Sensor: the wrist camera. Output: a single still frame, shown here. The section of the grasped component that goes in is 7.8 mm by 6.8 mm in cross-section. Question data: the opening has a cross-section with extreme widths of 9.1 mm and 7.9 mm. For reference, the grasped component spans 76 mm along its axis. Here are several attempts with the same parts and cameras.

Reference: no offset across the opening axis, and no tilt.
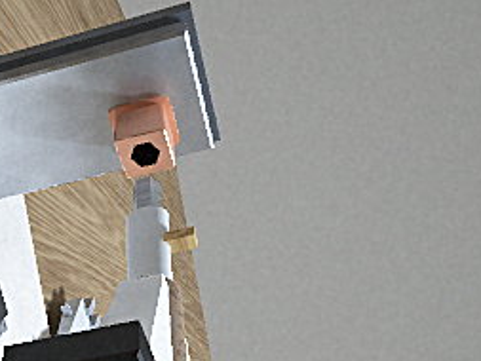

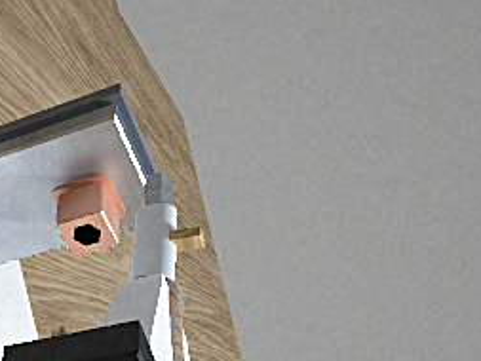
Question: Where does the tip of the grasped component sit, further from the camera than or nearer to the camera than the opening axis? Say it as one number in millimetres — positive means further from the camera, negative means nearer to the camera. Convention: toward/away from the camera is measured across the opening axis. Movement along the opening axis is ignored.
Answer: -21
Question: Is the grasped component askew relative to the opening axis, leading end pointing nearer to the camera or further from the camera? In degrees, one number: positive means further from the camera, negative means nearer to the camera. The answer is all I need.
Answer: -2
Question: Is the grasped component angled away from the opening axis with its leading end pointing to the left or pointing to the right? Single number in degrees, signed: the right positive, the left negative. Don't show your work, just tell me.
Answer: 4

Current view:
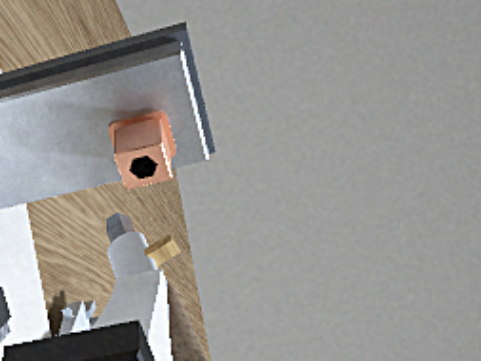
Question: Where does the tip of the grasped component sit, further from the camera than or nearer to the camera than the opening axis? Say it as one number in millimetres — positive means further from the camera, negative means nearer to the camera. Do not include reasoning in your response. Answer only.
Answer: 3
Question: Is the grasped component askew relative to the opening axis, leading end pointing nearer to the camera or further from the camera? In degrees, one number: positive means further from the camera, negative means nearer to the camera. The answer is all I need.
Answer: 12
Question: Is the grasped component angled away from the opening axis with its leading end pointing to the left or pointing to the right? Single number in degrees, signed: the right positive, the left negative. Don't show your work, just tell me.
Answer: -11

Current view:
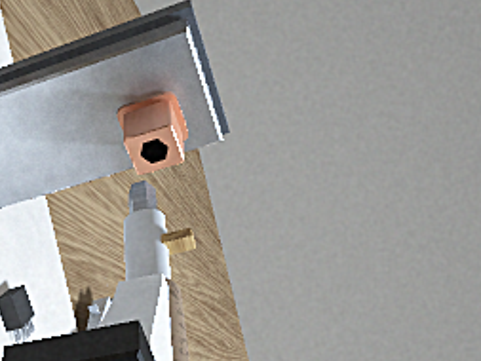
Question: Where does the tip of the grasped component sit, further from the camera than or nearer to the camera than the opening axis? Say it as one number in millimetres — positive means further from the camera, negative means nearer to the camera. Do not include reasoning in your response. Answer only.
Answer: -1
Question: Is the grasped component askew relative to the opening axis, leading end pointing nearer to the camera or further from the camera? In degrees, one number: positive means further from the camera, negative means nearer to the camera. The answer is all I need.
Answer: 1
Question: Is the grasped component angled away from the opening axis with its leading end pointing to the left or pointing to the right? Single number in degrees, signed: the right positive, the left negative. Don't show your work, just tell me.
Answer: -2

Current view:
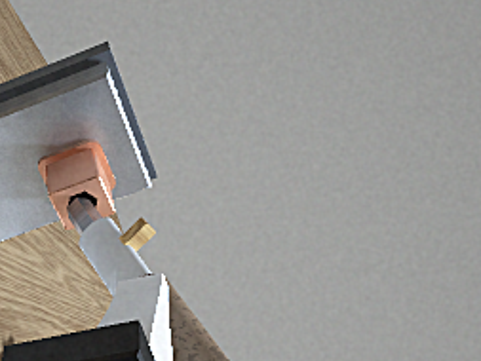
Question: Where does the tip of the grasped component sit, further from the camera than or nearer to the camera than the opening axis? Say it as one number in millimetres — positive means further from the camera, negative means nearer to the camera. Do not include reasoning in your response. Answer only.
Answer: 0
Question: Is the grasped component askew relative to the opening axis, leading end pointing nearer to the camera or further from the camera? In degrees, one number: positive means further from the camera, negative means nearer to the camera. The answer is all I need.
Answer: 2
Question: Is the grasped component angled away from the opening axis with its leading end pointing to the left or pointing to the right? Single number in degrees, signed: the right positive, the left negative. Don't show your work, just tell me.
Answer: -15

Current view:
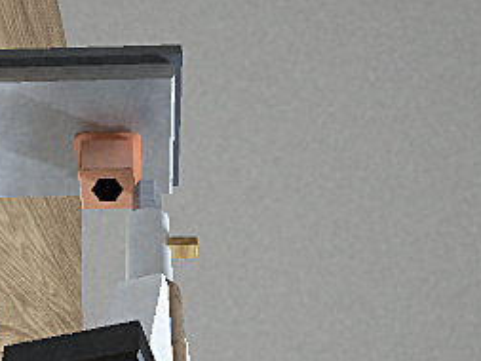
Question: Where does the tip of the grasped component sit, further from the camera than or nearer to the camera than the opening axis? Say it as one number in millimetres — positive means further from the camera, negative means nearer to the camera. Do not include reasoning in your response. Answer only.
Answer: -1
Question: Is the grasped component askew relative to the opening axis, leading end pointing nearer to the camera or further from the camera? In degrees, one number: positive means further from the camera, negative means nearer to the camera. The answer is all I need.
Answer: 1
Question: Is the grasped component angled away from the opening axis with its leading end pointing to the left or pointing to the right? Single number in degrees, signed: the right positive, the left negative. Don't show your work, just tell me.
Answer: 0
